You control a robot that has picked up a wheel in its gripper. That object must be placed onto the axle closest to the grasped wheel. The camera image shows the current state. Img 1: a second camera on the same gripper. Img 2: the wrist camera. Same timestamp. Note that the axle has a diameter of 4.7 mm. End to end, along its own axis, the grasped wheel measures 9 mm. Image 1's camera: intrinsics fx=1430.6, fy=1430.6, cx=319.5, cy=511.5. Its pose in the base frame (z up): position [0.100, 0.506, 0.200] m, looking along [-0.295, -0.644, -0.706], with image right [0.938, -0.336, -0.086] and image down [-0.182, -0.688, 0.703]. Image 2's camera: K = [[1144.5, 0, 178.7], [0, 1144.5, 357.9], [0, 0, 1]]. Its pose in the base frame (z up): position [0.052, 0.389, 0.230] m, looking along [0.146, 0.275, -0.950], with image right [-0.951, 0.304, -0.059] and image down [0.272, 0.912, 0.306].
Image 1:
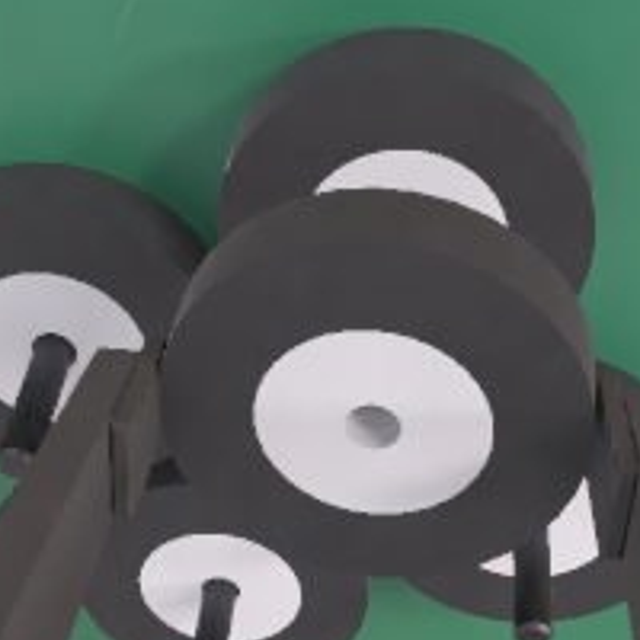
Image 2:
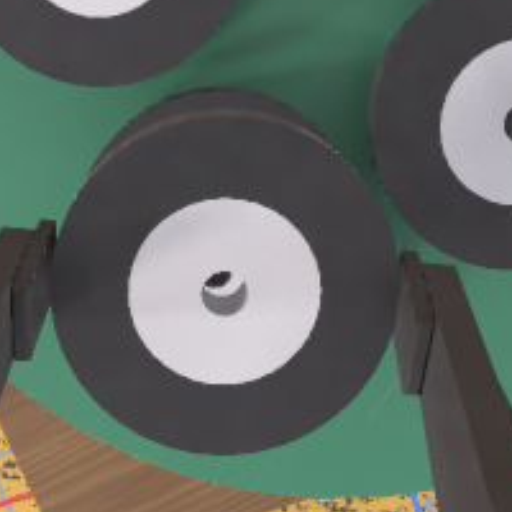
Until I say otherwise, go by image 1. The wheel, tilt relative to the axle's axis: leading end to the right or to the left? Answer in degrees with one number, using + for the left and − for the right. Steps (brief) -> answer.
Leading end at x=383, y=366
10 mm back along its center line: x=371, y=431
If it were straight, that would be at x=377, y=432
The difference has a component of 5.8 px to the left
At about 10.42 px/mm, that's 5.8 / 10.42 = 0.6 mm
Its tail end leans asin(0.6 / 10) = 3° that way, so its leading end points to the right
Final answer: -3
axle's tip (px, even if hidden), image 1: x=394, y=359
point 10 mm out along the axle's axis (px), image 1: x=389, y=424
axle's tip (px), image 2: x=213, y=272
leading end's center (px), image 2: x=222, y=274
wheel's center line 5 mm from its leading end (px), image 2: x=223, y=284
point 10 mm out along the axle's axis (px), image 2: x=211, y=291
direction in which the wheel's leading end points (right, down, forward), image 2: [0.00, -0.31, 0.95]
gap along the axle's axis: 1.3 mm
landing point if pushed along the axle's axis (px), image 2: x=222, y=272
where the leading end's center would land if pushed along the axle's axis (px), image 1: x=383, y=358
